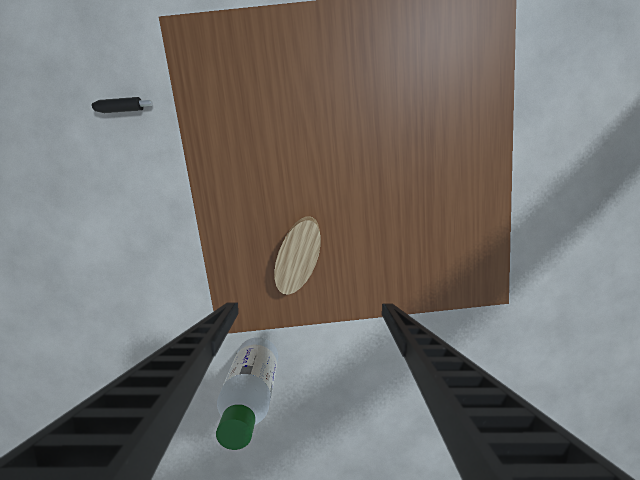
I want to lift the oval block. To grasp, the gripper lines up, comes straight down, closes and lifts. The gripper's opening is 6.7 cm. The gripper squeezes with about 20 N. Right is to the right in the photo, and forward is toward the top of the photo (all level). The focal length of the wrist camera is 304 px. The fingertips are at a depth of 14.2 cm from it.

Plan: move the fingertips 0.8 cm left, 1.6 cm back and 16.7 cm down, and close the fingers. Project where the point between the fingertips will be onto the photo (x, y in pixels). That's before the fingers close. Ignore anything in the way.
(303, 253)

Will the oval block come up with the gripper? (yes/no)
yes
